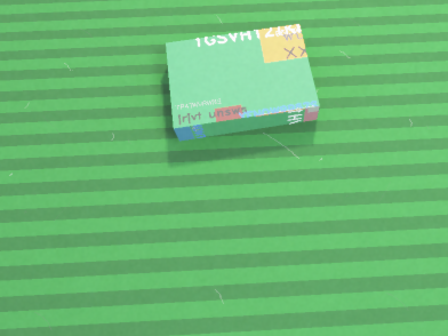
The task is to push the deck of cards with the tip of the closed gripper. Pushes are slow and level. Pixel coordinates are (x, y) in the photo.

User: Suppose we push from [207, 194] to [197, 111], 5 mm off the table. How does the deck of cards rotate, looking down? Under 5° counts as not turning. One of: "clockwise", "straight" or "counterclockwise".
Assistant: clockwise
